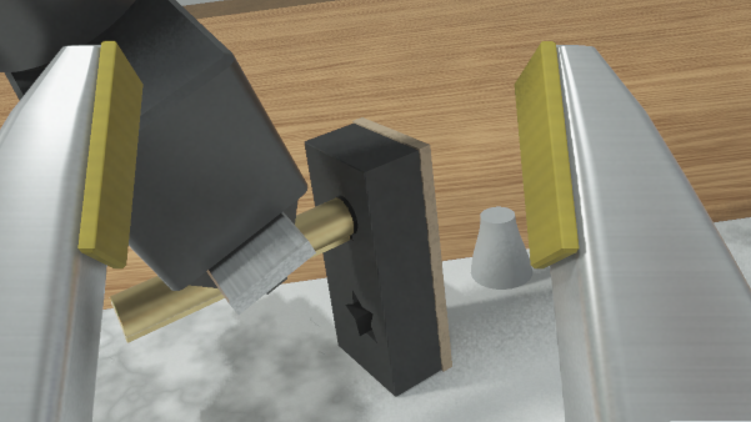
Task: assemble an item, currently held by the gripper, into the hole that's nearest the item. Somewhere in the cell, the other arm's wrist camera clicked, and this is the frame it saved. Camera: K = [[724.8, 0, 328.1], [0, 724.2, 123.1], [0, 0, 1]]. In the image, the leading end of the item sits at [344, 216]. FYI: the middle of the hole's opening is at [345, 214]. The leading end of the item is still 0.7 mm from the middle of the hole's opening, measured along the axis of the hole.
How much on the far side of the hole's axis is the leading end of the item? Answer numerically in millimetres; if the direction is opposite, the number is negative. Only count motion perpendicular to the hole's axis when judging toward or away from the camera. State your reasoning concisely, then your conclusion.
Tip at [344, 216], hole at [345, 214]
Gap along the axis ≈ 0.7 mm
Pushed straight in, it lands at [345, 215]
Its miss has a component of 0.1 px further from the camera
Scale that way ≈ 1.28 px/mm
Offset = 0.1 / 1.28 = 0.1 mm
Final answer: 0.1
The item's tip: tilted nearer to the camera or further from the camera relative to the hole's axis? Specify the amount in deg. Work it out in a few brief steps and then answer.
Tip at [344, 216]
50 mm back along its center line: [207, 277]
If it were straight, that would be at [209, 274]
The difference has a component of 3.5 px further from the camera
At about 0.8 px/mm, that's 3.5 / 0.8 = 4.4 mm
Its rear end leans asin(4.4 / 50) = 5° that way, so its tip points nearer to the camera
Final answer: 5° nearer
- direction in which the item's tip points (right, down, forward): [0.86, -0.34, 0.38]
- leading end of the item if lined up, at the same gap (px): [344, 215]
